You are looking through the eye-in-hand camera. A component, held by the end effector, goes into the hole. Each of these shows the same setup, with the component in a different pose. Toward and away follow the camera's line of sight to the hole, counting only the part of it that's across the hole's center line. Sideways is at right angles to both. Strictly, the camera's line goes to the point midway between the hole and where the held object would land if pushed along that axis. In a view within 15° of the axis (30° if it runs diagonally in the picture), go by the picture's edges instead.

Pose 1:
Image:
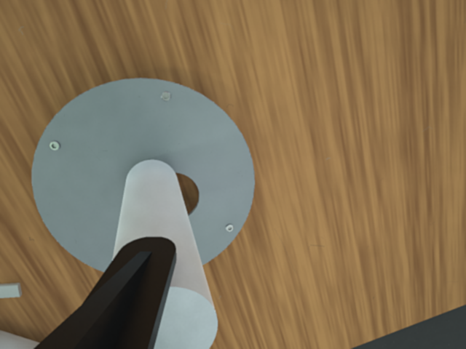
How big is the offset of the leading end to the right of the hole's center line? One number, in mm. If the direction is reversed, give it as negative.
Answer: -12

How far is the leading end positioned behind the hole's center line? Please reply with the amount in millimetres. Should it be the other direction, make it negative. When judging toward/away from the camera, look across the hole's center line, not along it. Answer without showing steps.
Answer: -8

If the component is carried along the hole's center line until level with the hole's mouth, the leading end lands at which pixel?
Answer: (152, 182)

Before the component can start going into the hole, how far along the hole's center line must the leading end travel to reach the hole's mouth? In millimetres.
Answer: 2 mm

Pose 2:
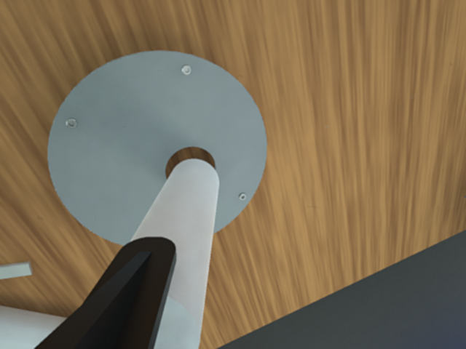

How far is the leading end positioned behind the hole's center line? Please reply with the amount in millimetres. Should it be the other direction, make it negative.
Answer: 3

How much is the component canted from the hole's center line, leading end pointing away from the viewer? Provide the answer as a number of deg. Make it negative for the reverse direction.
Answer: 13

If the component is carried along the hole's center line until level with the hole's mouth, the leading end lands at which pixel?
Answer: (191, 174)

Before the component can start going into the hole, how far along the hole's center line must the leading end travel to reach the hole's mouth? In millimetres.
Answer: 10 mm

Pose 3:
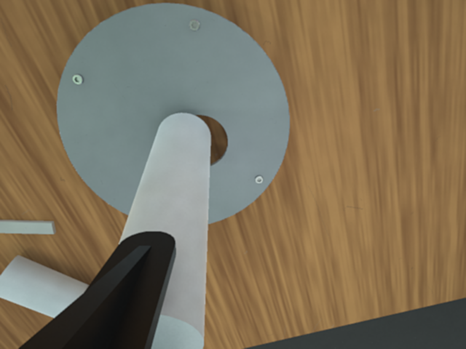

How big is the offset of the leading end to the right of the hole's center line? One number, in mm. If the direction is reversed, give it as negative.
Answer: -9

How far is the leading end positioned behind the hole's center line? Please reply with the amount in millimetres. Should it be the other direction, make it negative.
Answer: -2

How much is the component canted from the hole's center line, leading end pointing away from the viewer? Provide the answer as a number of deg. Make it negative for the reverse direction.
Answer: -10

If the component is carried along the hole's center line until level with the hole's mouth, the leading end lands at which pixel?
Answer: (184, 135)

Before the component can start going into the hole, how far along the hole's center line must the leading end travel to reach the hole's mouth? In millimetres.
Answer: 3 mm

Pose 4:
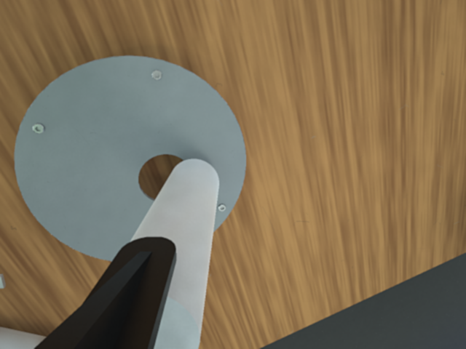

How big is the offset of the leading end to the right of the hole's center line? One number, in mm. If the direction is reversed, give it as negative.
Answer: 15

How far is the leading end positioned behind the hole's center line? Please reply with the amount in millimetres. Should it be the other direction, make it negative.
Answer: 4

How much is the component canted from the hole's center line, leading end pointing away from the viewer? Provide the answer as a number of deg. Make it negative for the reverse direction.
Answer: 7

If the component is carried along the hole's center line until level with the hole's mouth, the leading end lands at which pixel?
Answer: (192, 177)

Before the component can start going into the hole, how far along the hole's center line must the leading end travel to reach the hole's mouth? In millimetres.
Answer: 7 mm

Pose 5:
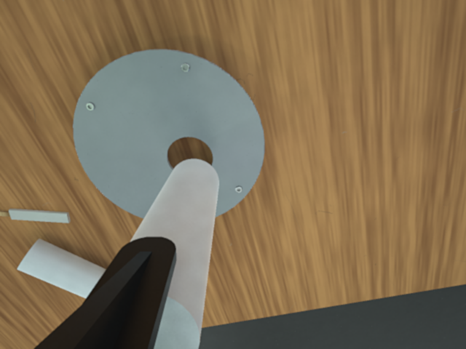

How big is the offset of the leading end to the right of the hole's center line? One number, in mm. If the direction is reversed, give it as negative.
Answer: 6

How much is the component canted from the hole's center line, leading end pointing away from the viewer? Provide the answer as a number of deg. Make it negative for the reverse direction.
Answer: 10

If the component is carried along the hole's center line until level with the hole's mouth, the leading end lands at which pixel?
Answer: (199, 158)

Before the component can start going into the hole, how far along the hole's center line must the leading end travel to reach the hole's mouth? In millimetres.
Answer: 30 mm

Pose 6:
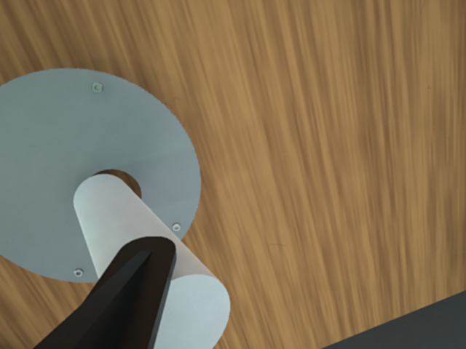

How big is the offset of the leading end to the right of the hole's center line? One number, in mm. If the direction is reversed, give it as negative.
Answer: -4

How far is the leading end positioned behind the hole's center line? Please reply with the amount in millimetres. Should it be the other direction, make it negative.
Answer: 2

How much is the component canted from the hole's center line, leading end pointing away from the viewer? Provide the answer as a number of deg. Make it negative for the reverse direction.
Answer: 13

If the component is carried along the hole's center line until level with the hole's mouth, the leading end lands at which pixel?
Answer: (104, 195)

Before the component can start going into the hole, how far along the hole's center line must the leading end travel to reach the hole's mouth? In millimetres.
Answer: 5 mm

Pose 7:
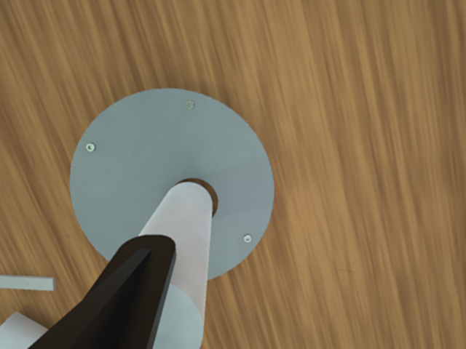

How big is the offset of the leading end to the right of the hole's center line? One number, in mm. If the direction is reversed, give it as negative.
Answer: -2

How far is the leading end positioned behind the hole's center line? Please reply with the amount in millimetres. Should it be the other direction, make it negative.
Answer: 1

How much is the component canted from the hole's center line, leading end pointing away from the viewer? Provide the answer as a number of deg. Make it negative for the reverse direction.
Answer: 3

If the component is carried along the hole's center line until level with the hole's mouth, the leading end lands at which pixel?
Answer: (189, 202)

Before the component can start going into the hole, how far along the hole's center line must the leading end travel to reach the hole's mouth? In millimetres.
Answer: 6 mm

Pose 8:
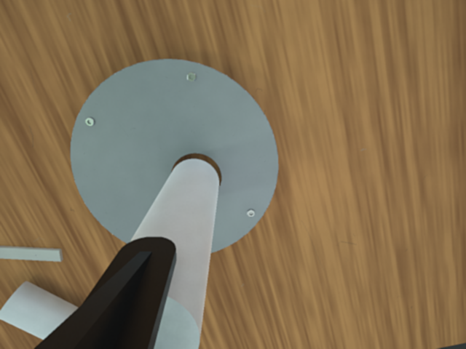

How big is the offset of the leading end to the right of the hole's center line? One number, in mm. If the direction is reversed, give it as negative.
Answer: 0

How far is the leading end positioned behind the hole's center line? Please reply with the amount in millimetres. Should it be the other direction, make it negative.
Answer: 0

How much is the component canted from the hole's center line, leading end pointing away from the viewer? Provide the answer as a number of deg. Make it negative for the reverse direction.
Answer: 0

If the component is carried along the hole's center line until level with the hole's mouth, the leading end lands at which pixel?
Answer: (196, 177)

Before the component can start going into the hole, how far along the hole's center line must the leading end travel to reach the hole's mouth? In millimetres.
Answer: 8 mm
